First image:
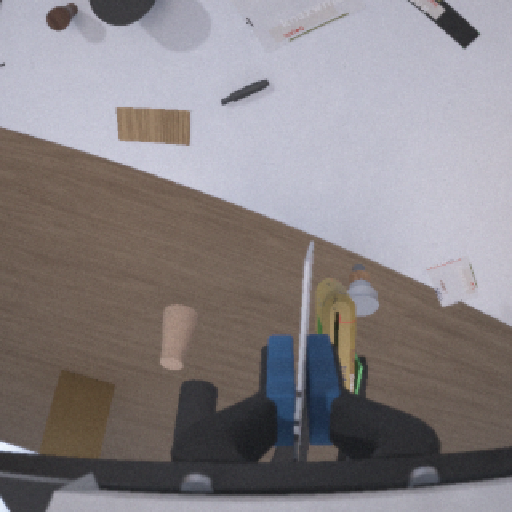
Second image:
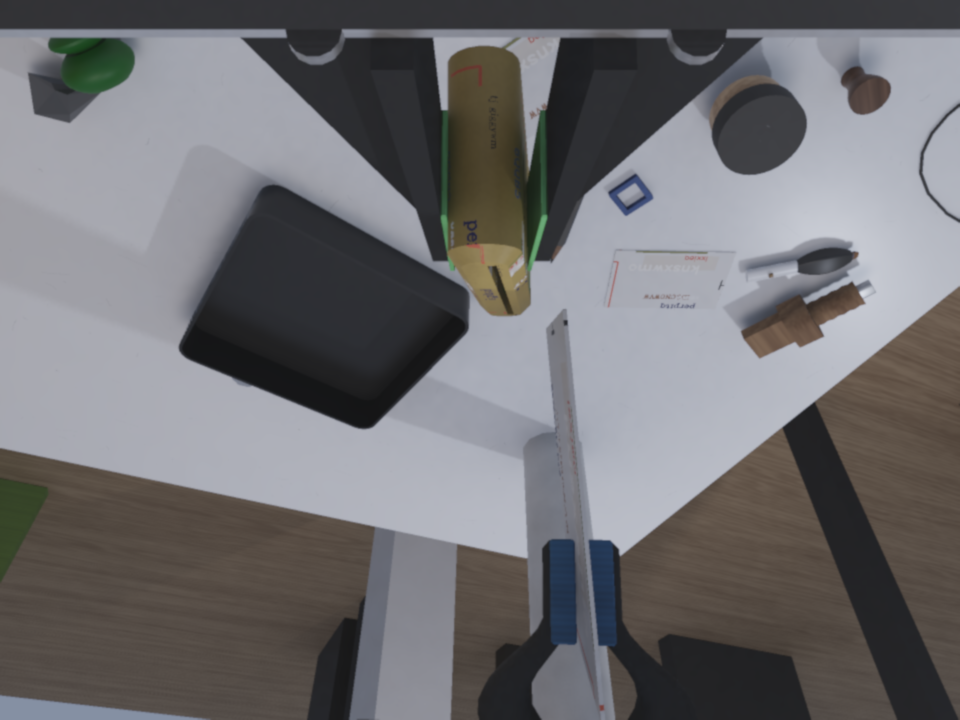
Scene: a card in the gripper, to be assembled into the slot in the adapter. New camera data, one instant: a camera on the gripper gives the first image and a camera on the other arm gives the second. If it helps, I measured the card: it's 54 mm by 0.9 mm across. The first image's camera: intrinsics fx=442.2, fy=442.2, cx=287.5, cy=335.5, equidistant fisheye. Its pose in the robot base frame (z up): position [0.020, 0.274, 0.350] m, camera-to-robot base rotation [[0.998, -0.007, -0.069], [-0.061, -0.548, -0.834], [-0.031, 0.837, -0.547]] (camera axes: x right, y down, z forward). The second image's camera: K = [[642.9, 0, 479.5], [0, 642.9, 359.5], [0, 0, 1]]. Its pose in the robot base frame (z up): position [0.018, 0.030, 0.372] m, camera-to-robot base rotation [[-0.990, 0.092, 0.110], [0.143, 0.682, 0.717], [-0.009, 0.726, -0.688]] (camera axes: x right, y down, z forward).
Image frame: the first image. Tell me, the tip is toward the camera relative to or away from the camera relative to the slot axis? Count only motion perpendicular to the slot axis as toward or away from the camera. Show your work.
The first image: tip at (308, 313), slot at (335, 378)
The second image: tip at (554, 319), slot at (503, 294)
Let g be the gap along the axis, d the offset away from the first image's camera, and s the offset to the right in the first image
s ≈ -3.8 mm
In the first image it looks -25.9 mm out along the axis: 0.42 g + 0.91 d + 0.02 s = -25.9
In the second image it looks 6.4 mm out along the axis: 0.98 g - 0.17 d + 0.06 s = 6.4
Solving: g = 1.7 mm, d = -29.2 mm
So: toward
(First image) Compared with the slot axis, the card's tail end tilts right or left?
left
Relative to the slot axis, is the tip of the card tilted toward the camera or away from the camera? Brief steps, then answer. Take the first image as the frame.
Tip at (308, 313)
50 mm back along its center line: (304, 352)
If it were straight, that would be at (319, 363)
The difference has a component of 14.0 px toward the camera
At about 3.57 px/mm, that's 14.0 / 3.57 = 3.9 mm
Its tail end leans asin(3.9 / 50) = 4° that way, so its tip points away from the camera
So: away
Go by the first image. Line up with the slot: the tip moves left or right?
right
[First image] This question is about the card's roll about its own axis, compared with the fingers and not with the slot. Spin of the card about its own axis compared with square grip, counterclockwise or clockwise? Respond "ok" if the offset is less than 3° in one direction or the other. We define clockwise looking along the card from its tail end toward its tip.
clockwise
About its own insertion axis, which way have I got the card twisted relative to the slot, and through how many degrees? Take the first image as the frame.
Clockwise, through 4 degrees.
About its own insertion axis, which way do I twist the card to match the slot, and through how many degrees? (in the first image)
Counterclockwise, through 4 degrees.
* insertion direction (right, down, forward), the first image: [-0.02, -0.31, 0.95]
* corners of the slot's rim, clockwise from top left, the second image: (487, 266), (496, 266), (513, 313), (507, 313)
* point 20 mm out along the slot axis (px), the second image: (504, 389)
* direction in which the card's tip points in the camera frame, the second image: [-0.09, -1.00, 0.03]
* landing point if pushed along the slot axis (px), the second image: (554, 313)
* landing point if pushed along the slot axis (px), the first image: (307, 312)
